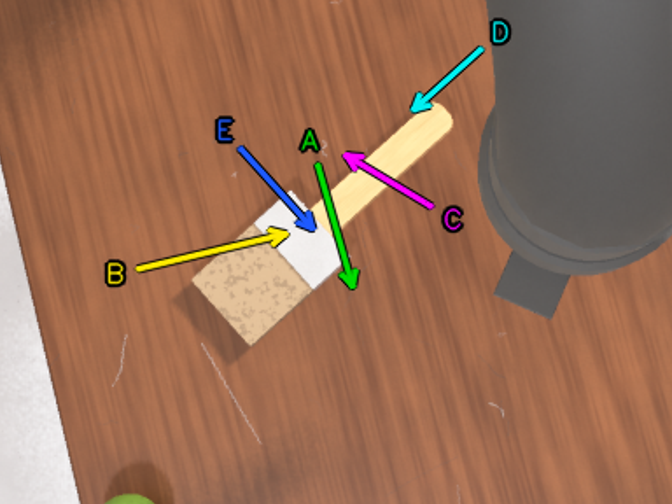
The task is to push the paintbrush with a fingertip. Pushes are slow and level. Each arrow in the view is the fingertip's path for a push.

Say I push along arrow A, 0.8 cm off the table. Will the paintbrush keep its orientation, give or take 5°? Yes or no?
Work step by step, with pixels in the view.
The push goes from (317, 165) to (352, 286).
In the view, it goes mostly down.
The center of mass is at (313, 230).
The push's line passes right of the center of mass.
Pushing down, right of the center of mass, turns it clockwise.
Answer: No
